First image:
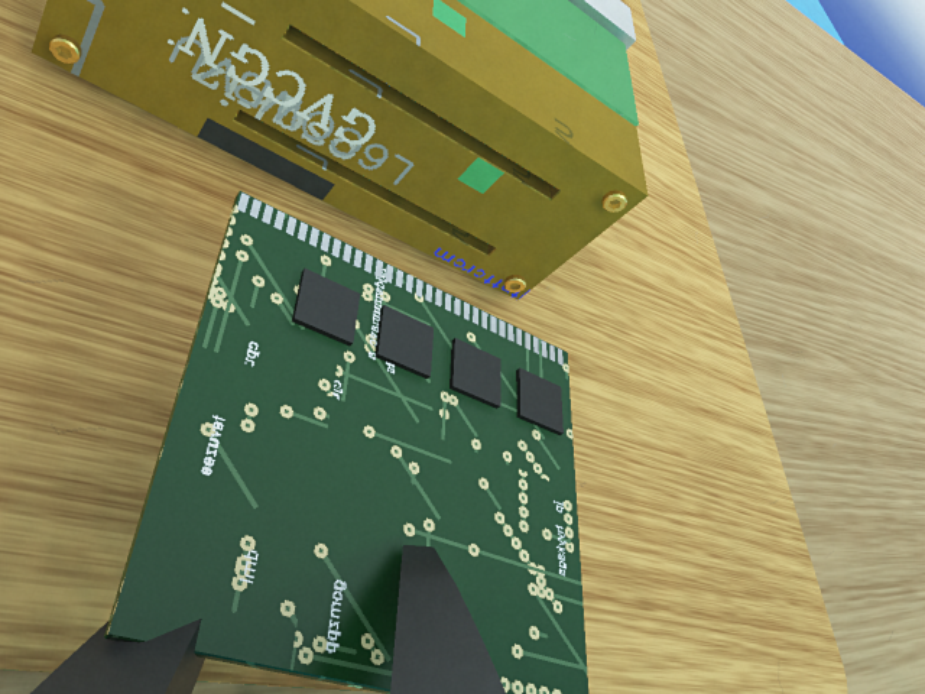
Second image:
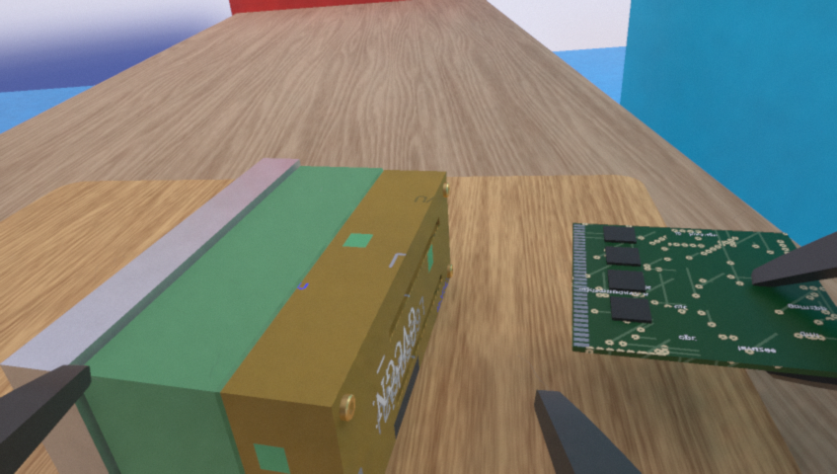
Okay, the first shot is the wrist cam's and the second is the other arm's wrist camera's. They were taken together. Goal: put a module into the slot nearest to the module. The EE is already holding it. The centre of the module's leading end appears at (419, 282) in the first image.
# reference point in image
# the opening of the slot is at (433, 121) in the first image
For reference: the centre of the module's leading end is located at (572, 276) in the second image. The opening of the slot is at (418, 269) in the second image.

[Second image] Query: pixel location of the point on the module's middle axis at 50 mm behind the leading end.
(758, 289)
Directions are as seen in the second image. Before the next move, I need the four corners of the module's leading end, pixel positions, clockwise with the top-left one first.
(572, 224), (572, 343), (571, 348), (572, 228)
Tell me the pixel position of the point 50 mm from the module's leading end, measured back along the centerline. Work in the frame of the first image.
(396, 561)
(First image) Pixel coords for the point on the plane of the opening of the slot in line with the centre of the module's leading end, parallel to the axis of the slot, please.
(433, 110)
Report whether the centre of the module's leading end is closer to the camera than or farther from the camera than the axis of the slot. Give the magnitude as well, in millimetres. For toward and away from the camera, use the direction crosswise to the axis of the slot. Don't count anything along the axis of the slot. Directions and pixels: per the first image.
Closer, 2.8 mm
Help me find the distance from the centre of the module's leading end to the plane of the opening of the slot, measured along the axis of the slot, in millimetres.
47.8 mm
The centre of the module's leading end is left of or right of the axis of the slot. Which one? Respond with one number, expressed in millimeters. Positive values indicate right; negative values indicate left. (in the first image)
-0.2
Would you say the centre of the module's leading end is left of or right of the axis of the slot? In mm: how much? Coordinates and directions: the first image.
Left, 0.2 mm
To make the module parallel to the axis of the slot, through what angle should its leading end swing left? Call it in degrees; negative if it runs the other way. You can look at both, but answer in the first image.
0
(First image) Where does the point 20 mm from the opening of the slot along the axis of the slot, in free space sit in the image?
(428, 185)
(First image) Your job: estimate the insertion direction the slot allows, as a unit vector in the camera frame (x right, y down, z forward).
[0.03, -0.80, 0.60]
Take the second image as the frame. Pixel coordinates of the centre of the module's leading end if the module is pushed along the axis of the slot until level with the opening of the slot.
(416, 266)
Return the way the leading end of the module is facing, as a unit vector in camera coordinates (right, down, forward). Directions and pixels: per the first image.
[0.03, -0.80, 0.60]
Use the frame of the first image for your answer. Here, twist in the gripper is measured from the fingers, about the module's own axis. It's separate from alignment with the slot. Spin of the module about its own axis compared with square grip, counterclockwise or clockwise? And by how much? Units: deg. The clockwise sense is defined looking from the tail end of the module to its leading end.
Clockwise, 31°
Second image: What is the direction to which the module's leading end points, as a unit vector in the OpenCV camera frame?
[-0.97, -0.06, 0.23]
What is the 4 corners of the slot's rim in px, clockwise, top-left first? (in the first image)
(290, 25), (559, 191), (550, 199), (282, 38)
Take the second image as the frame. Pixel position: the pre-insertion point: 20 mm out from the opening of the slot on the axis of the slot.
(480, 273)
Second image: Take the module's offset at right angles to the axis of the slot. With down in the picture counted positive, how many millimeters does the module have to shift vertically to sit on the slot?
1.0 mm
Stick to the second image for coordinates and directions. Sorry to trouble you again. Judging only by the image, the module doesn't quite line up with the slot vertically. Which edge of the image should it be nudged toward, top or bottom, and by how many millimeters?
Bottom, 1.0 mm
